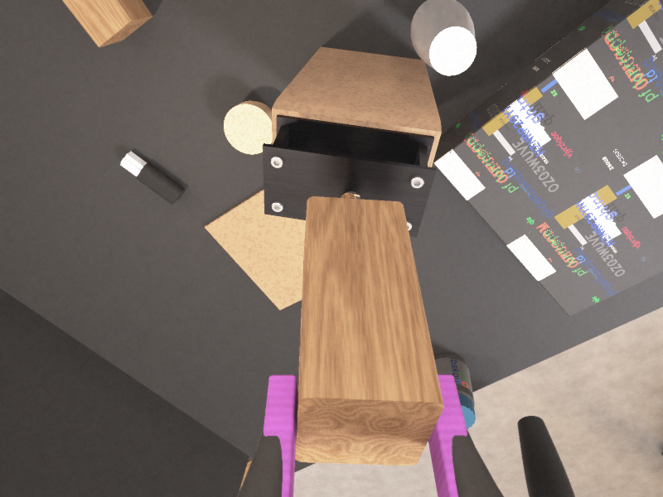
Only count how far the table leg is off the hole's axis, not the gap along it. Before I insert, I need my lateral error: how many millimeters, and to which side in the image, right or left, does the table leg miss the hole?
1.3 mm, left

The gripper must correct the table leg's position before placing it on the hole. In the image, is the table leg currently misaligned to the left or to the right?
To the left

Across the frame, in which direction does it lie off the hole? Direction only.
left

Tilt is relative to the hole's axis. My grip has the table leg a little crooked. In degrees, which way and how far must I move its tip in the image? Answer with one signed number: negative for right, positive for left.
-8°

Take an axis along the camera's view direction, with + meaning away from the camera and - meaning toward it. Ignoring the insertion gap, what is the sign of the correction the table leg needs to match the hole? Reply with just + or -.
+

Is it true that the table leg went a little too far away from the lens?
No

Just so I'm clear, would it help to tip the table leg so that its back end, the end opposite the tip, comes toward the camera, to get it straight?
No
